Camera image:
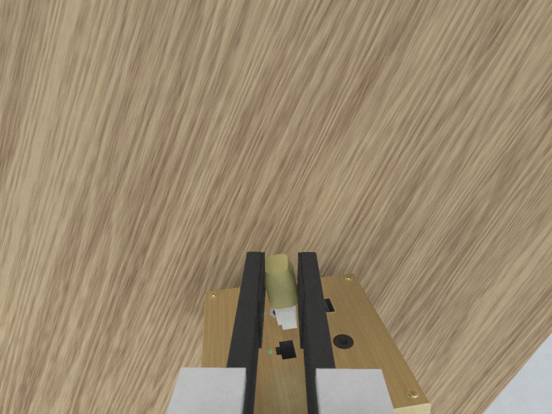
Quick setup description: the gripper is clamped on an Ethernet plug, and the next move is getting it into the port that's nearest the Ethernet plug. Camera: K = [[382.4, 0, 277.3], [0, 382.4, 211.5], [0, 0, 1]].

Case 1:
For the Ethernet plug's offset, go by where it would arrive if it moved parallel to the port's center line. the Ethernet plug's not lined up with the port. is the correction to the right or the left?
to the left
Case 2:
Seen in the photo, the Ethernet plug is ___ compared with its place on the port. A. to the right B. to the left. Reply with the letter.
A
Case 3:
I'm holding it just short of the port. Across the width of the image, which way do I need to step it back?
To the left.
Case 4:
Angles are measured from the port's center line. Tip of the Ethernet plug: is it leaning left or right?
Right.
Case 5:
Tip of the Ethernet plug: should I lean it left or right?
Left.
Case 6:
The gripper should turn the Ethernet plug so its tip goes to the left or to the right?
So the tip goes to the left.
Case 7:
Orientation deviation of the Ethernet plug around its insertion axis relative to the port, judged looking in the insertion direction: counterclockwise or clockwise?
clockwise
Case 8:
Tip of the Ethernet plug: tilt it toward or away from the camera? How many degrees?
Toward, 4°
